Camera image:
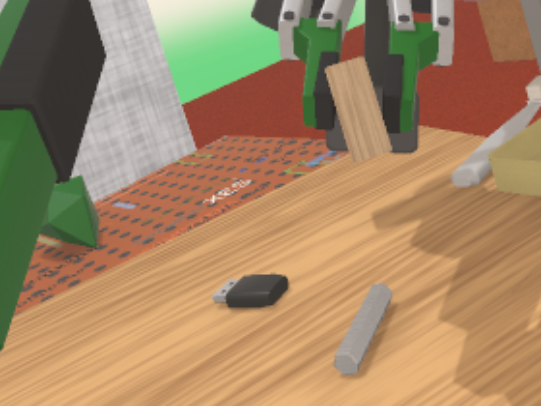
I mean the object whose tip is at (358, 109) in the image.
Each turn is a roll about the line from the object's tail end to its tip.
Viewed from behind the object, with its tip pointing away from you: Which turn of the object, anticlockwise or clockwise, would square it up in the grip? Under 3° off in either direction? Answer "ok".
Anticlockwise
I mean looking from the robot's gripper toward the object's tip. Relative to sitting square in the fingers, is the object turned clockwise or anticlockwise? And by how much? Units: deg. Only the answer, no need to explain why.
19° clockwise
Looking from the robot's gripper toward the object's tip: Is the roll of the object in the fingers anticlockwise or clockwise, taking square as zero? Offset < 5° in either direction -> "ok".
Clockwise
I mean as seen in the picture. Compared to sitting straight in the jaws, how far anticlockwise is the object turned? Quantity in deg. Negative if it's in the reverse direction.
19
